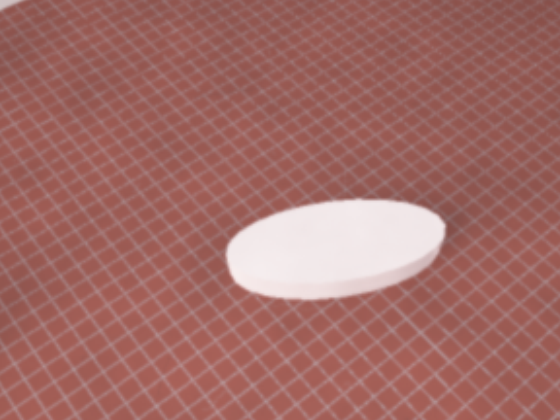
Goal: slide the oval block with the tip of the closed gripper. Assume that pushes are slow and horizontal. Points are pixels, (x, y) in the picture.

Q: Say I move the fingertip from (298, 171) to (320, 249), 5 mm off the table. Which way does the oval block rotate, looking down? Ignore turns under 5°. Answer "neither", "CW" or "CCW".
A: CCW
